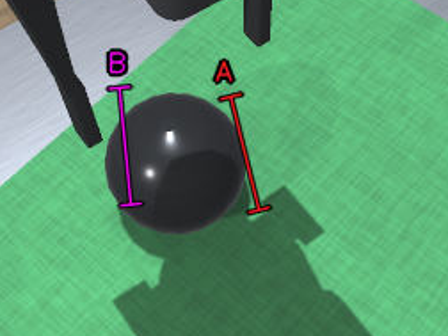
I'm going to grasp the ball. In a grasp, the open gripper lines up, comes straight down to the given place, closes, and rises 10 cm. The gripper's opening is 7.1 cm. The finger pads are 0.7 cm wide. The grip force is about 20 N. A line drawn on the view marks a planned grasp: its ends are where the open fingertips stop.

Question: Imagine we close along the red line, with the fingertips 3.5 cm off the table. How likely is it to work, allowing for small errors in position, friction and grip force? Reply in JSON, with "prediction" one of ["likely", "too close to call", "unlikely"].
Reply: {"prediction": "unlikely"}
